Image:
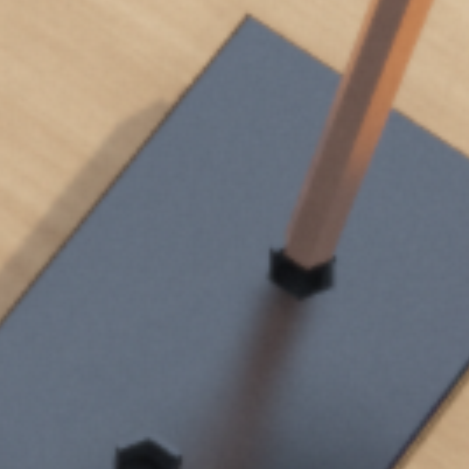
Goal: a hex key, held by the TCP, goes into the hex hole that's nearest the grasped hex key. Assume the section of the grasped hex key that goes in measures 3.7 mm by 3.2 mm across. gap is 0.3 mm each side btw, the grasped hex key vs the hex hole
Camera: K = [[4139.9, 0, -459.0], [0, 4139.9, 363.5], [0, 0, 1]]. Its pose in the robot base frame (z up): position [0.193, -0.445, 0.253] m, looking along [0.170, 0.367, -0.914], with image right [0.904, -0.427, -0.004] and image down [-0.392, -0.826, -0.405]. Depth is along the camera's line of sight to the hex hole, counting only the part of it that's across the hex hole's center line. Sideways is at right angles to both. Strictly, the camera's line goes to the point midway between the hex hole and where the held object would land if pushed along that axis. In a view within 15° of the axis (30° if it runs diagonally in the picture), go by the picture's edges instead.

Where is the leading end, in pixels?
x=308, y=245
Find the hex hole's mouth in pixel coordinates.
x=301, y=267
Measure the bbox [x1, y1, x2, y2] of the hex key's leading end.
[284, 222, 332, 268]
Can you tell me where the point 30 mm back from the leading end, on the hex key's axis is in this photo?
x=386, y=38
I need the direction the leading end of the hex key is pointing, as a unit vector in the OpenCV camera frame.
[0.01, 0.40, 0.92]
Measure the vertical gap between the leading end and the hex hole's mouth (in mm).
3.3 mm
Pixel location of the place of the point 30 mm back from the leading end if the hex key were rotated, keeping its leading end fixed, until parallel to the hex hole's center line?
x=388, y=37
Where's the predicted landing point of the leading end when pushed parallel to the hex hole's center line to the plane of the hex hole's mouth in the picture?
x=300, y=266
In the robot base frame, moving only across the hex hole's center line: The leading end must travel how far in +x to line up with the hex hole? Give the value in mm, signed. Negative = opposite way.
0.1
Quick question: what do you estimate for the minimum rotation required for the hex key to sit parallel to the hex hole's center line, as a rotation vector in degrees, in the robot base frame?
[0, 0, 0]
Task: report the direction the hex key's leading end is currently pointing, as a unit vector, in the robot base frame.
[0.00, 0.00, -1.00]
